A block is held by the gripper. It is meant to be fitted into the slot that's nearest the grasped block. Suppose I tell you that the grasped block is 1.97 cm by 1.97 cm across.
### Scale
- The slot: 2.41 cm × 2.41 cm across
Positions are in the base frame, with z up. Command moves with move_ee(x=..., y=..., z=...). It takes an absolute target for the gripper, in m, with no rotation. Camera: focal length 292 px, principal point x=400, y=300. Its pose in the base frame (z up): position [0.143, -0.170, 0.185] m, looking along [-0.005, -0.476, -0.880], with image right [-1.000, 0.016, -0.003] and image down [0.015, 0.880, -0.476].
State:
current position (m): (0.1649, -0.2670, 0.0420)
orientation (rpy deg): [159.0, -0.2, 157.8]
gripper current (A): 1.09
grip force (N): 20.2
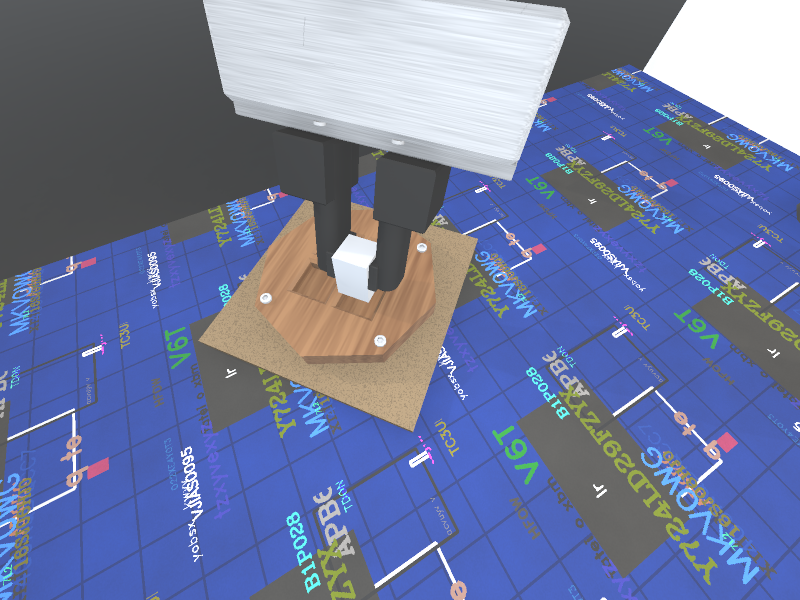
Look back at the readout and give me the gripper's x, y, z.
(0.1649, -0.2670, 0.0420)

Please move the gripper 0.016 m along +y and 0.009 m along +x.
move_ee(x=0.1739, y=-0.2510, z=0.0420)

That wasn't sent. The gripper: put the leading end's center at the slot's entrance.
move_ee(x=0.1657, y=-0.2649, z=0.0339)
